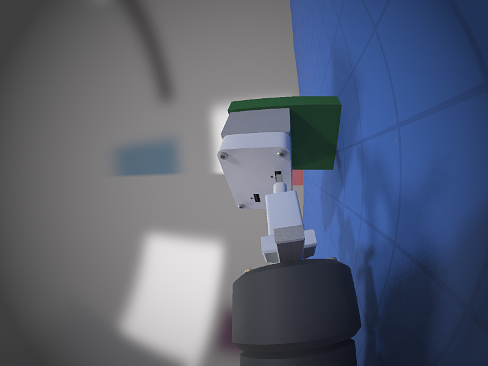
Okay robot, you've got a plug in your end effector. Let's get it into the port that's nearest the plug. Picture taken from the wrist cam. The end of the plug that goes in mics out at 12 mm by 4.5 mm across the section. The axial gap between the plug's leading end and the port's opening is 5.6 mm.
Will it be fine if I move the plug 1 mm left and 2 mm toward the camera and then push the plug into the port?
No. That move goes the wrong way. Tilt the plug's tail end 4° left and 10° away from the camera, pivoting on its tip. Move the plug 1 mm left and 2 mm away from the camera. Then slide it straight in.
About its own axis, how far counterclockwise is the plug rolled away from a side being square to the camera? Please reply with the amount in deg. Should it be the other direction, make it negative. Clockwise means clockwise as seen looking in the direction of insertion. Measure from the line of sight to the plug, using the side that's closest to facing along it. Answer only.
3
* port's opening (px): [278, 176]
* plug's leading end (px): [280, 180]
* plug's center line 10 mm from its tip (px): [280, 188]
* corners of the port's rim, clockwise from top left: [274, 171], [281, 170], [281, 181], [275, 181]
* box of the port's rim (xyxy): [274, 170, 281, 181]
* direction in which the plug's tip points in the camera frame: [0.10, -0.64, 0.76]
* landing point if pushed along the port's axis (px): [280, 175]
